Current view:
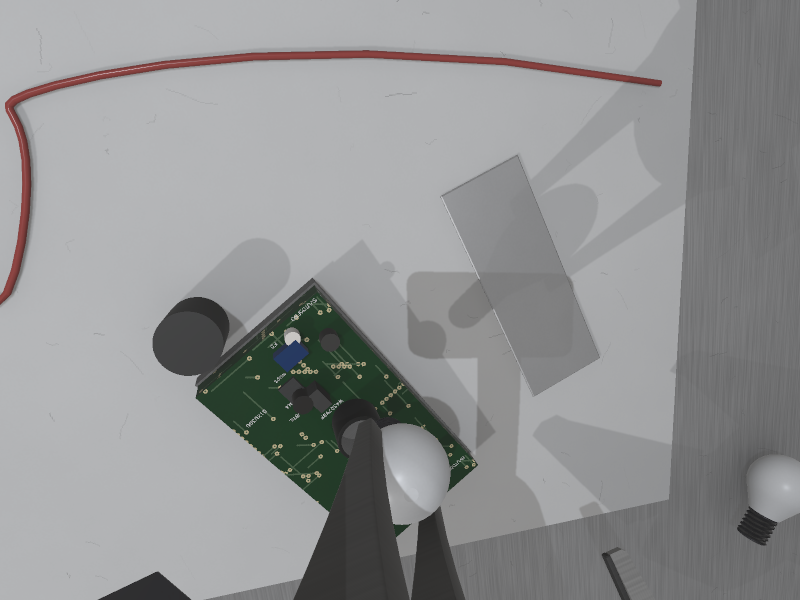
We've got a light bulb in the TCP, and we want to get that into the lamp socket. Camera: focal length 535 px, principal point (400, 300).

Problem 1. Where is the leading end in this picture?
(386, 435)

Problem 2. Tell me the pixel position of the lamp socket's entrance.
(362, 439)

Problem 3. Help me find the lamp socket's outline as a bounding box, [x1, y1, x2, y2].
[341, 420, 382, 458]

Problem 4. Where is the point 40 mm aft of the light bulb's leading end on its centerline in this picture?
(407, 486)

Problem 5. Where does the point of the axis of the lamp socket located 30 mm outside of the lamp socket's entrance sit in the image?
(380, 487)

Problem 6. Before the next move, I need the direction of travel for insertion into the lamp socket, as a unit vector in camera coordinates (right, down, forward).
[-0.26, -0.27, 0.93]

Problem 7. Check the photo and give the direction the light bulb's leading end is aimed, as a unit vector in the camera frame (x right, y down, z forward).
[-0.17, -0.12, 0.98]

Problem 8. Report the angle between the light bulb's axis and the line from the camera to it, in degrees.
22°

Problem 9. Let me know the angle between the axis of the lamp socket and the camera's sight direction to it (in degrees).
32°

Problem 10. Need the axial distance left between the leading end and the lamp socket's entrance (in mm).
7.3 mm

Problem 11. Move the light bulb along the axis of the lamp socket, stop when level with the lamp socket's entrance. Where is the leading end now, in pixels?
(382, 425)

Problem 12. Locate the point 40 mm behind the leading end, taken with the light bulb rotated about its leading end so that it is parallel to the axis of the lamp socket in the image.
(419, 504)

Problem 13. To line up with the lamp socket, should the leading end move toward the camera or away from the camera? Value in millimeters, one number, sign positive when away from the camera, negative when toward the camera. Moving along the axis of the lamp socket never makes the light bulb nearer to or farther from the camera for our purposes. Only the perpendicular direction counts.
+2.0

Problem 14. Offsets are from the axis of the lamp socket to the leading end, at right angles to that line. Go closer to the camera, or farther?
Farther.

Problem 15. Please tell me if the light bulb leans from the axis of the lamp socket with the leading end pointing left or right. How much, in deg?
right, 1°

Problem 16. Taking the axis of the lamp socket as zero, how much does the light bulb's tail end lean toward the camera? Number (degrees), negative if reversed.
+10

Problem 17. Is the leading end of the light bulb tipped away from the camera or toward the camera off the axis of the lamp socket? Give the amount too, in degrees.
away, 10°
